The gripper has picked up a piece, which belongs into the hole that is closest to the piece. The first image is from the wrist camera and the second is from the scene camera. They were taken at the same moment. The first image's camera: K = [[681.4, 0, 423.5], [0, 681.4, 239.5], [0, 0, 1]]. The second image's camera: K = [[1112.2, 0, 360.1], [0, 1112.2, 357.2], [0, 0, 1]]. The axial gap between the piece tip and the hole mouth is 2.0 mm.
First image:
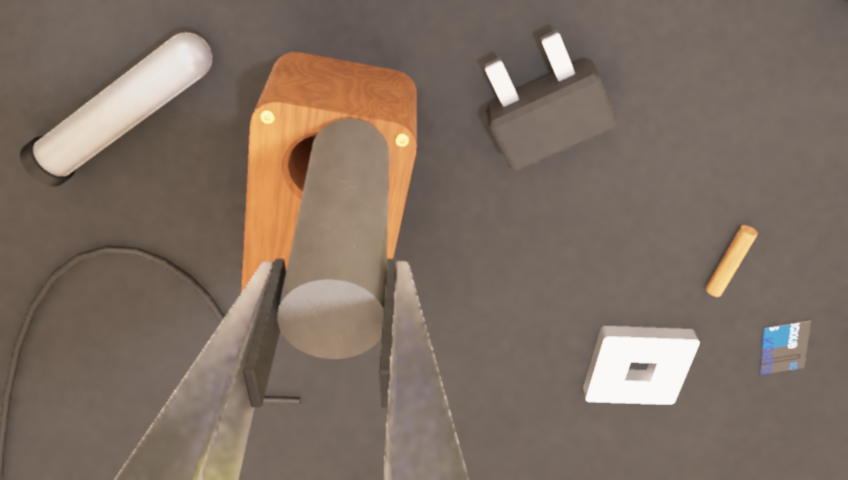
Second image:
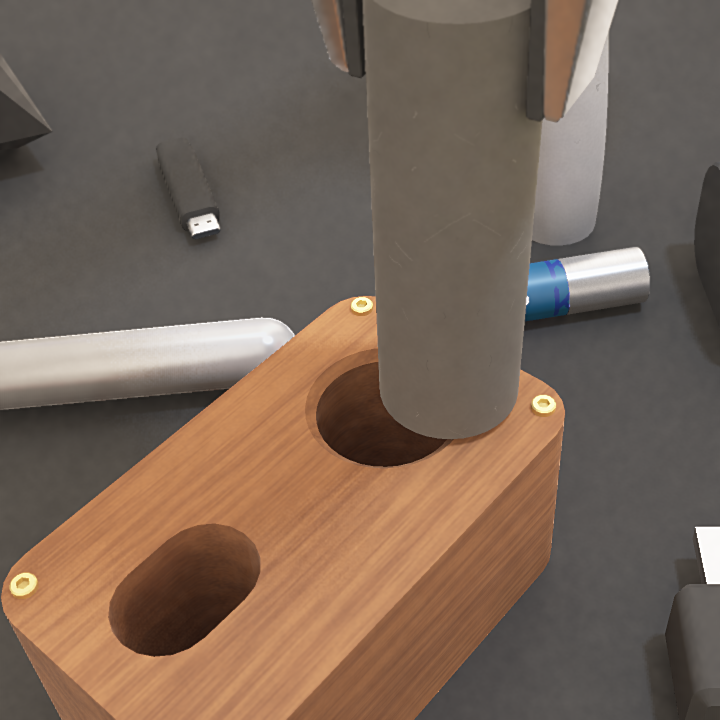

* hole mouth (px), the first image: (326, 171)
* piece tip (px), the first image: (350, 153)
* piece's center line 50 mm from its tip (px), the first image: (340, 242)
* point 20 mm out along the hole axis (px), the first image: (319, 203)
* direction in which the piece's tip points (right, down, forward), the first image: [-0.03, -0.59, 0.80]
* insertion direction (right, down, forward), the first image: [-0.01, -0.59, 0.80]
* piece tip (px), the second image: (448, 386)
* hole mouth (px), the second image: (385, 404)
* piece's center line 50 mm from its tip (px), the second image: (453, 166)
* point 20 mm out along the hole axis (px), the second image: (380, 327)
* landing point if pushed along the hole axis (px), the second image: (448, 393)
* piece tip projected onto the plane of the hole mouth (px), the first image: (351, 150)
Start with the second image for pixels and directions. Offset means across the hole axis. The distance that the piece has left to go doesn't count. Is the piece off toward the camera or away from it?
away
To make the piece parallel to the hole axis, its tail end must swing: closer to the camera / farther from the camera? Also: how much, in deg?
farther, 1°
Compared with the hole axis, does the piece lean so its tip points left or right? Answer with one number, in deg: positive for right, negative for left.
-1
